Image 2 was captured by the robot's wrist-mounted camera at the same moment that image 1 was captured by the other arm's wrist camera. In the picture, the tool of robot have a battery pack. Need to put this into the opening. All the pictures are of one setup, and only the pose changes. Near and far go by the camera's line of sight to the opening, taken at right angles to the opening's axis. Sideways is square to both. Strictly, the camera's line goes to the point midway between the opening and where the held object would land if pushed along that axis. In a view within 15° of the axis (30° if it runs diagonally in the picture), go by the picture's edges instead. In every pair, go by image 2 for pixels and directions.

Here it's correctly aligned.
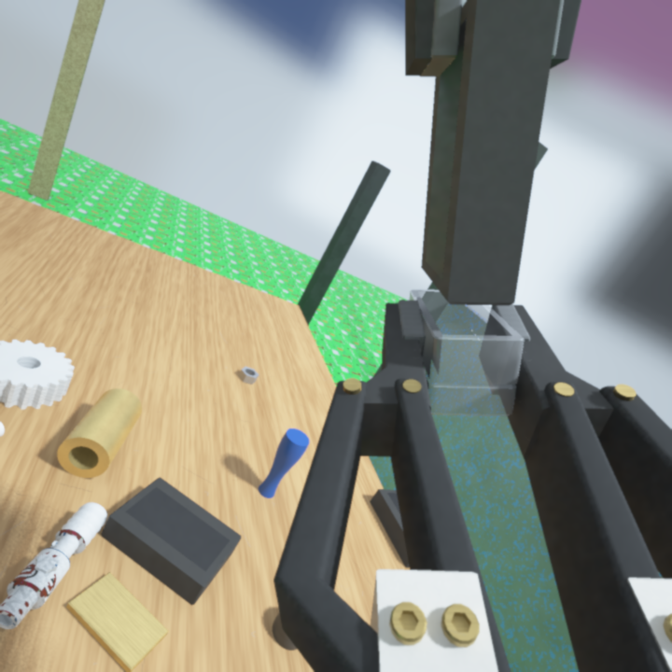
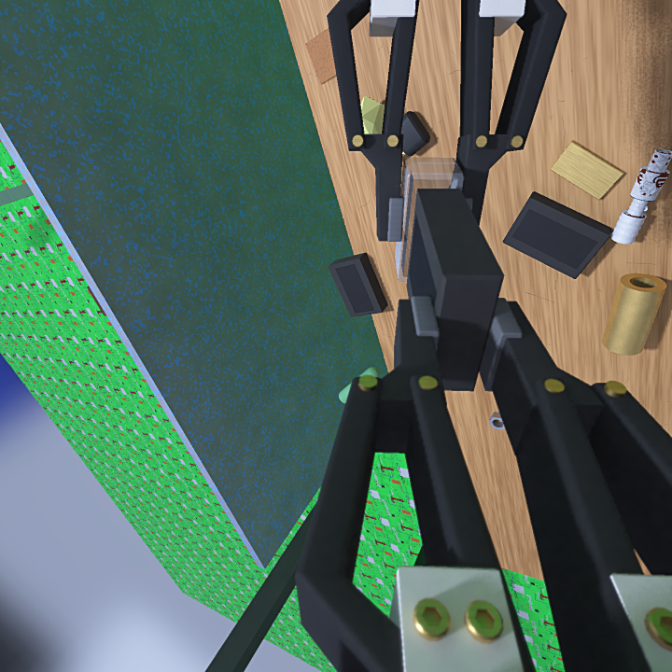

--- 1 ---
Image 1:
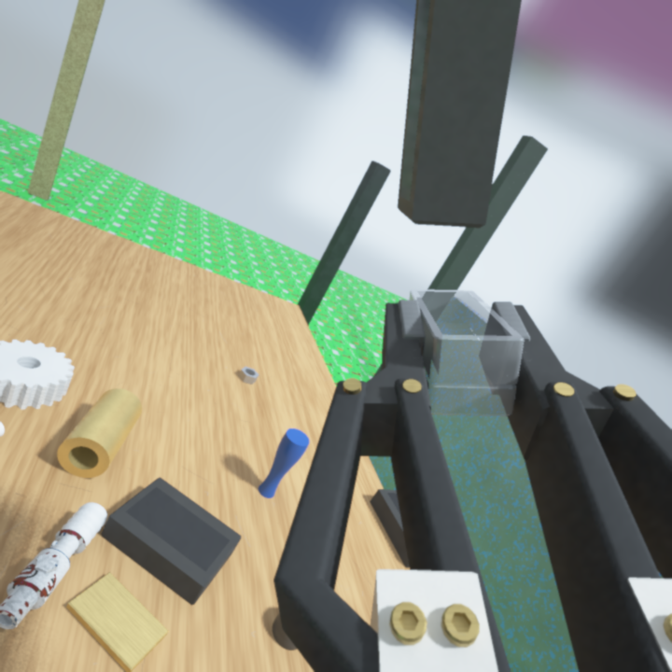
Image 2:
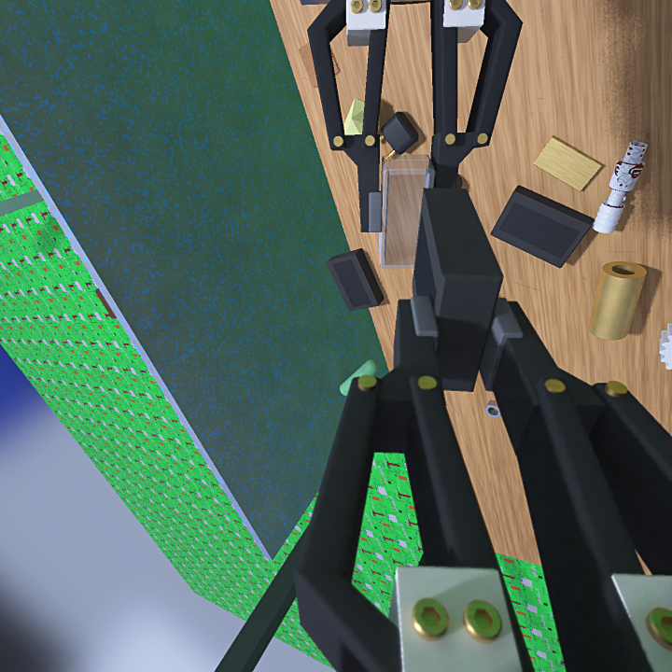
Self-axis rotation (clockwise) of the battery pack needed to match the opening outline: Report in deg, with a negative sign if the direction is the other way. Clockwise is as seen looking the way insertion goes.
-1
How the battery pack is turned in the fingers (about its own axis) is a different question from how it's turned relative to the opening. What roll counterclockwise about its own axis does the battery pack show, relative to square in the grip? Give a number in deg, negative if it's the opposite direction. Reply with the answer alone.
0
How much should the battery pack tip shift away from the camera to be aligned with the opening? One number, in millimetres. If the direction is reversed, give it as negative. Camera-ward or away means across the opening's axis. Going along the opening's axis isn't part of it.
+1.0
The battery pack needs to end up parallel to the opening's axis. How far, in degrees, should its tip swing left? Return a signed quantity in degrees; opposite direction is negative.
+2
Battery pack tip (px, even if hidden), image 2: (436, 239)
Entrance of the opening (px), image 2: (405, 222)
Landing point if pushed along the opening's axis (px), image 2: (428, 213)
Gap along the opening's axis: 28.9 mm

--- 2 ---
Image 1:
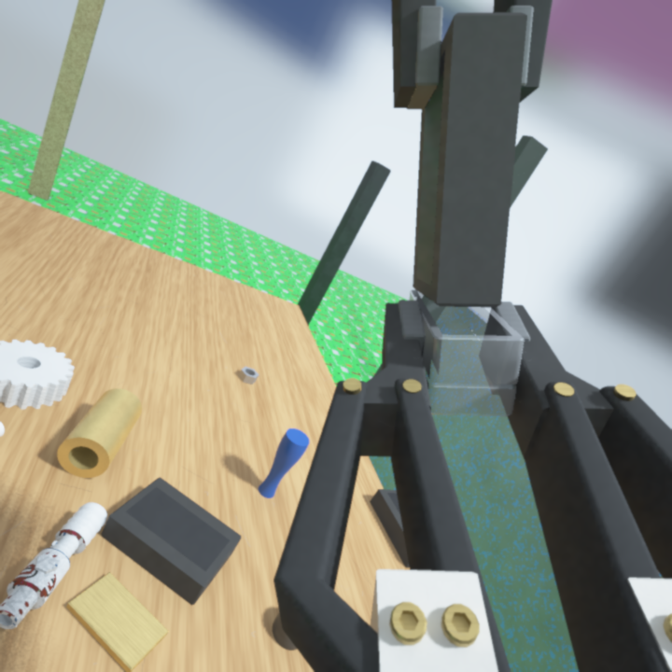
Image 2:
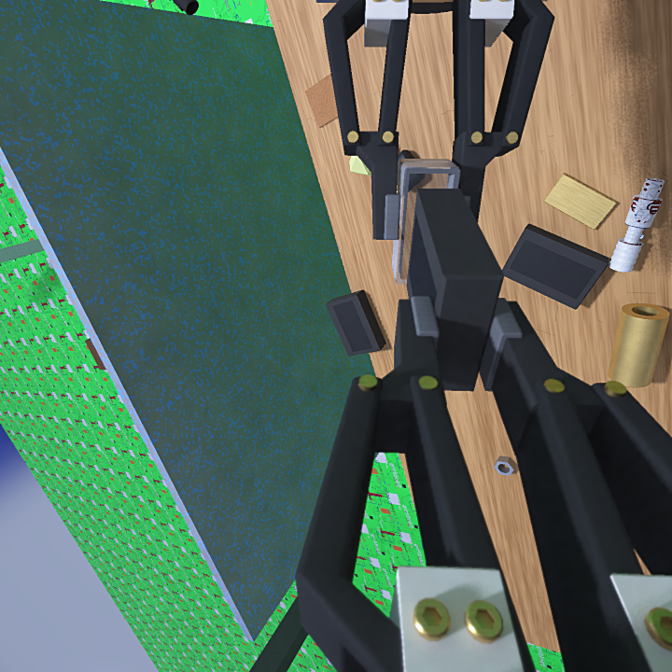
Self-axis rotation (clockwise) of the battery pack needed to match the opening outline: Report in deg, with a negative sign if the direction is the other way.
0
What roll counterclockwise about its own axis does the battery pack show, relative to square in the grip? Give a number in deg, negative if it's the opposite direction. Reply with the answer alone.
0
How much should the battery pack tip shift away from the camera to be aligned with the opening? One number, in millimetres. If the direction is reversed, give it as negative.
-4.1
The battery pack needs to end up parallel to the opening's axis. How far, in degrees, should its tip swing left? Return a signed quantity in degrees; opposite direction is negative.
+4
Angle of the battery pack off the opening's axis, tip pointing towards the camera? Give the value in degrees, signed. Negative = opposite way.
+7
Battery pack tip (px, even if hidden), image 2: (430, 239)
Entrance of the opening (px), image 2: (426, 229)
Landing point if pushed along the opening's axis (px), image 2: (429, 237)
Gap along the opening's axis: 3.3 mm
